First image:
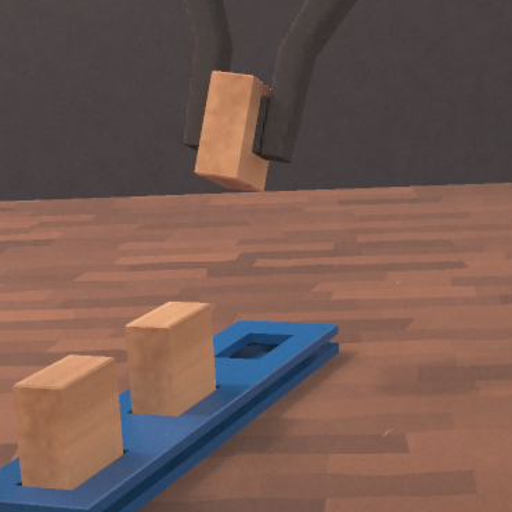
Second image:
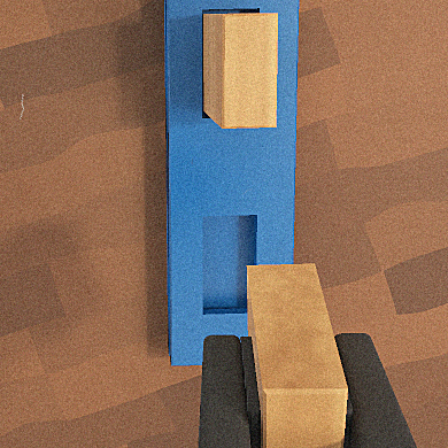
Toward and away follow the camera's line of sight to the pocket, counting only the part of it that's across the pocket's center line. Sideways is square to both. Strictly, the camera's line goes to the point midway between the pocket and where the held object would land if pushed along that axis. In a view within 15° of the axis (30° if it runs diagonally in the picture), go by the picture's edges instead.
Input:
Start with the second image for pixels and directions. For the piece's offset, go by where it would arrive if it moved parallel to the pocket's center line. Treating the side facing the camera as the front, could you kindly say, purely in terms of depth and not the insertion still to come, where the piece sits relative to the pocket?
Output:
In front of it
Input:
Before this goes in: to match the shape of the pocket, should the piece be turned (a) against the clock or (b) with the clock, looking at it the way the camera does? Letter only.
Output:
b
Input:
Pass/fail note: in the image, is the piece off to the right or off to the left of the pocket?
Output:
Off to the right
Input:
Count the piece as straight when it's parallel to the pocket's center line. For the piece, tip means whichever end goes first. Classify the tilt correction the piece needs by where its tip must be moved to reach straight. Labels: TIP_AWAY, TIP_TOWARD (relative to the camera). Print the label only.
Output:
TIP_AWAY
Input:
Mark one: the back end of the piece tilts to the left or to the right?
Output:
left
